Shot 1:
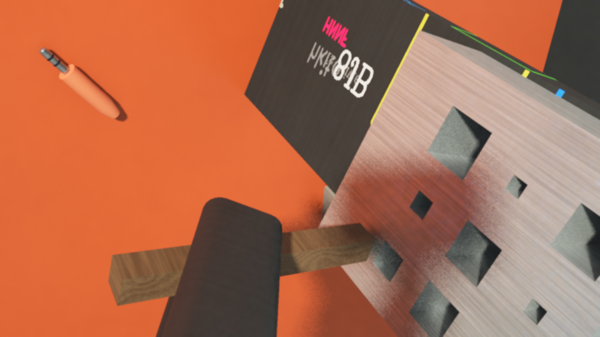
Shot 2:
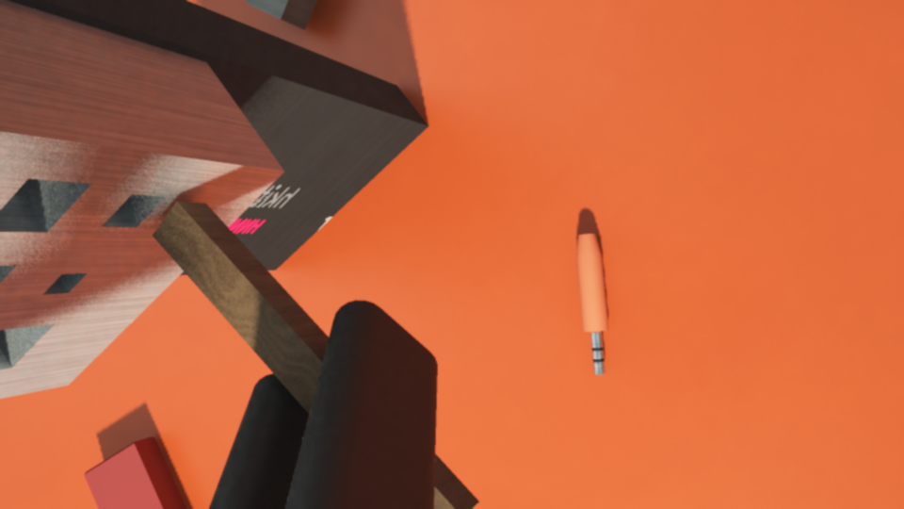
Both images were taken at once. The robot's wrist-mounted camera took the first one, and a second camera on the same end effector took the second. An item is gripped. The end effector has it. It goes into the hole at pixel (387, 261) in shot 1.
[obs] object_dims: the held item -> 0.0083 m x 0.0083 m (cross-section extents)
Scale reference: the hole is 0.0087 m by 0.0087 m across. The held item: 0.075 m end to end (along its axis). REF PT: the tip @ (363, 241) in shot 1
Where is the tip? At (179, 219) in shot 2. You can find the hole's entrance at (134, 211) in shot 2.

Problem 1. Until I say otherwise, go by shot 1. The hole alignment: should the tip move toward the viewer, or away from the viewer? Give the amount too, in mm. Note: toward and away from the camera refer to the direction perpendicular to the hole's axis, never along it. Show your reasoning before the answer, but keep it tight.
Shot 1: tip at (363, 241), hole at (387, 261)
Shot 2: tip at (179, 219), hole at (134, 211)
Let g be the gap along the axis, d the offset away from shot 1's camera, and s the offset downward in shot 1
s ≈ -6.0 mm
In shot 1 it looks 7.0 mm out along the axis: 0.68 g + 0.74 d + 0.02 s = 7.0
In shot 2 it looks 6.0 mm across the axis (right is positive): 0.97 d + 0.26 s = 6.0
Solving: g = 2.0 mm, d = 7.8 mm
So: toward, 7.8 mm
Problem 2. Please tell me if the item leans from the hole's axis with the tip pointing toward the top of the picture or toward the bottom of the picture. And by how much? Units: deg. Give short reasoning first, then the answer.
Tip at (363, 241)
50 mm back along its center line: (213, 265)
If it were straight, that would be at (221, 243)
The difference has a component of 21.5 px toward the bottom of the picture
At about 3.98 px/mm, that's 21.5 / 3.98 = 5.4 mm
Its tail end leans asin(5.4 / 50) = 6° that way, so its tip points toward the top of the picture
So: up, 6°
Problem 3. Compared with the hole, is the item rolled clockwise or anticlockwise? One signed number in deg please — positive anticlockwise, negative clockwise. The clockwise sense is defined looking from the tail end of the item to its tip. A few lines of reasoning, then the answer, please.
Across its tip, its midline runs from (355, 233) to (370, 250)
Matched to the hole, that would run from (355, 233) to (370, 250)
So it's rolled about 0°
So: 0
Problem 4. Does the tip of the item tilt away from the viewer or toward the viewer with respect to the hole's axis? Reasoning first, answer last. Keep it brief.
If it were straight, the item would be seen about 45° from end-on
It's seen about 51° from end-on
Its tail end leans 51 - 45 = 6° away from the viewer, so its tip points toward the viewer
So: toward
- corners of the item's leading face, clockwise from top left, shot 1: (359, 222), (375, 240), (366, 261), (351, 243)
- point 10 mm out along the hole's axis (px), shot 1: (363, 262)
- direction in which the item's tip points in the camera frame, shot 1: [0.83, -0.04, 0.56]
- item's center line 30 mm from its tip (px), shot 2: (281, 332)
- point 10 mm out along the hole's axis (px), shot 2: (163, 255)
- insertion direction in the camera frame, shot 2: [-0.59, -0.78, 0.22]
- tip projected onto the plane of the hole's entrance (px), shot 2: (174, 211)
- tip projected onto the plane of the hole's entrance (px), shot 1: (367, 241)
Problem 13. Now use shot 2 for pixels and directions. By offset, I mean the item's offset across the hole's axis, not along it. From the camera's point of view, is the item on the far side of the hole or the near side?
The far side
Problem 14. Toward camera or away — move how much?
8.0 mm toward the camera.
